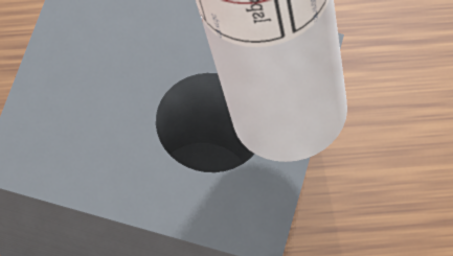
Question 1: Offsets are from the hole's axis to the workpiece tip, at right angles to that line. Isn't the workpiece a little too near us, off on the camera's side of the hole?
Yes
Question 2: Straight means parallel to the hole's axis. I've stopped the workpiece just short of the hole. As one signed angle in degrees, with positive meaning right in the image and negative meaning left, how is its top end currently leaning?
-14°
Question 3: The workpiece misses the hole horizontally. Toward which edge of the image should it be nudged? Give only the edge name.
left
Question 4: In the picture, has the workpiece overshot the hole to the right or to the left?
It has overshot to the right.
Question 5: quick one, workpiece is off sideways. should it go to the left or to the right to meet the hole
to the left
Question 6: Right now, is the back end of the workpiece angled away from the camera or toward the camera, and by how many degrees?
Away from the camera, 3 degrees
